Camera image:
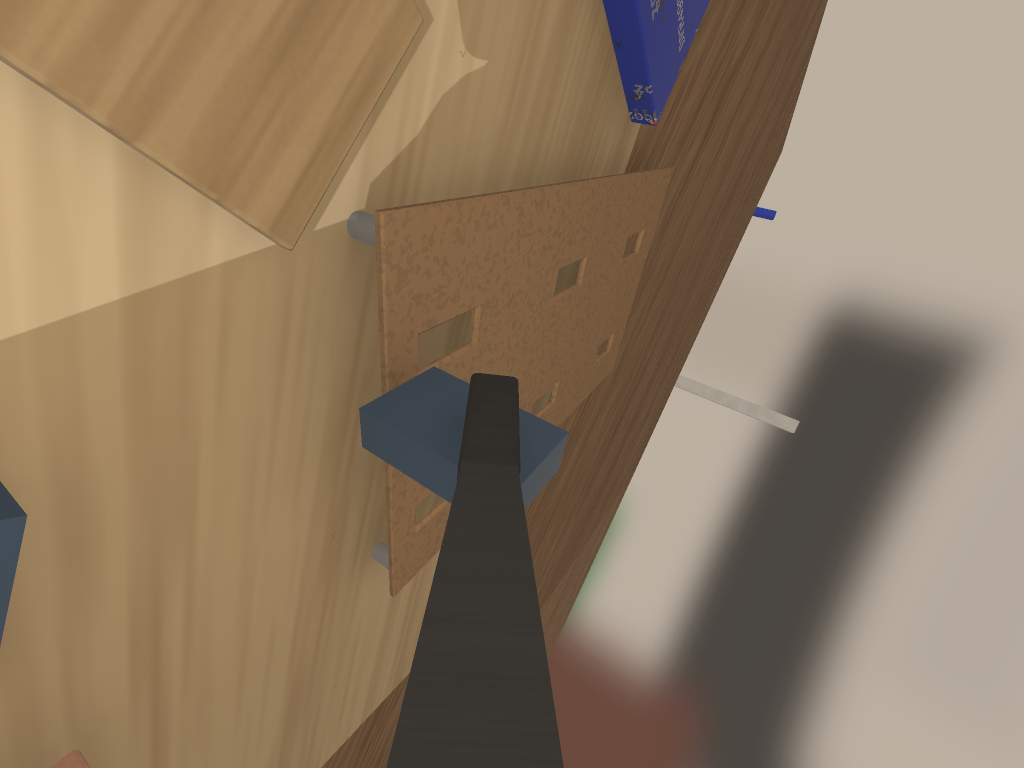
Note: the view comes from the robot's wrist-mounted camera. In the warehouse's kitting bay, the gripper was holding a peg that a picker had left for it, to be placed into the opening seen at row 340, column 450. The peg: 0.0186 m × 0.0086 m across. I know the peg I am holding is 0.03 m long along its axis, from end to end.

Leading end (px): [399, 404]
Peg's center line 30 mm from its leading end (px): [537, 480]
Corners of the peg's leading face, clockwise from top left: [359, 408], [433, 366], [432, 401], [362, 446]
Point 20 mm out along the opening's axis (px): [527, 375]
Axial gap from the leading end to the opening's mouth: 5 mm
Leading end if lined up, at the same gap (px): [467, 347]
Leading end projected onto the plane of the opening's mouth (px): [382, 394]

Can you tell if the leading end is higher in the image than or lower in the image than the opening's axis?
Lower

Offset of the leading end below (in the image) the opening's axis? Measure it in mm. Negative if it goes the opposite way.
16

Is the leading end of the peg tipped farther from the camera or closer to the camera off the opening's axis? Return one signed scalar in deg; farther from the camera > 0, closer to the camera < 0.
0

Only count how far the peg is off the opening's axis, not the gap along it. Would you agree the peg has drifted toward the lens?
Yes
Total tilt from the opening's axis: 0 degrees
